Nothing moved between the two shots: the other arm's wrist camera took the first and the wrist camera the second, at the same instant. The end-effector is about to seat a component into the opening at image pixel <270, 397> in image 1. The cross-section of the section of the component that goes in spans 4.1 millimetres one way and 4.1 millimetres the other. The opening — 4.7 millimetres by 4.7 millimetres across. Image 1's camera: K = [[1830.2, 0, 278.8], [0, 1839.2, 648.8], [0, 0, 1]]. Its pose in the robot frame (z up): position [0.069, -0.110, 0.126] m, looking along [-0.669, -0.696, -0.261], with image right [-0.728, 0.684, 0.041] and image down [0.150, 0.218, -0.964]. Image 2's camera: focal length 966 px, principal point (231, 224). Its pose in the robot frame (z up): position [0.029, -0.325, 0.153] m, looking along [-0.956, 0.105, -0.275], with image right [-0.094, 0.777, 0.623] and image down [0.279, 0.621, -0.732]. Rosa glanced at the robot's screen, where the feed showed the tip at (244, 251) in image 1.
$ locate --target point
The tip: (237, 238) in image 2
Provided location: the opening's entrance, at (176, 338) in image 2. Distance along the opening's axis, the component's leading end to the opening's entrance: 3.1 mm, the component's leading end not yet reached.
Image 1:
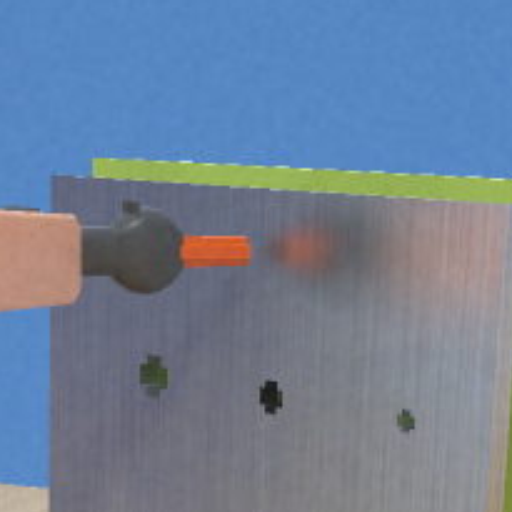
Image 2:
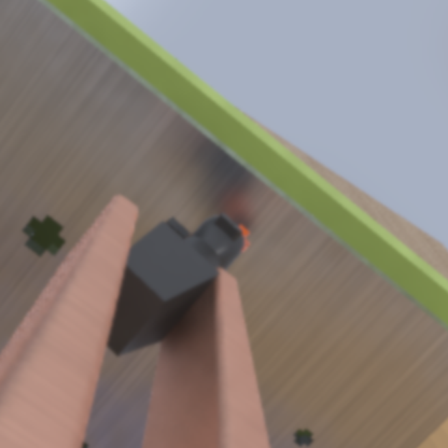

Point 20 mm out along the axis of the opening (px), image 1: (164, 406)
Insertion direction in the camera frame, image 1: [0.73, -0.15, 0.67]
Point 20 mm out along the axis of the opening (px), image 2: (155, 394)
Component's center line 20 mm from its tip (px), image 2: (196, 261)
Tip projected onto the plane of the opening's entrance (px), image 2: (238, 232)
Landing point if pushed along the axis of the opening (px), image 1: (260, 251)
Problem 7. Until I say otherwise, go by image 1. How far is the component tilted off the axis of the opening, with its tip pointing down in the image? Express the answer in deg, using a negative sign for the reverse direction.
1
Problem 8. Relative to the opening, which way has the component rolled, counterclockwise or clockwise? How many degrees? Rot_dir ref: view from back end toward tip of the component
0 deg
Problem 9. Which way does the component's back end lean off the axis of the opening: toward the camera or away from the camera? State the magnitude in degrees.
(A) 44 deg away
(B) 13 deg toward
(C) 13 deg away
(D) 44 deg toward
C
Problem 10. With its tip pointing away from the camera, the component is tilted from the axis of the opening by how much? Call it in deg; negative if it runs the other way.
-13
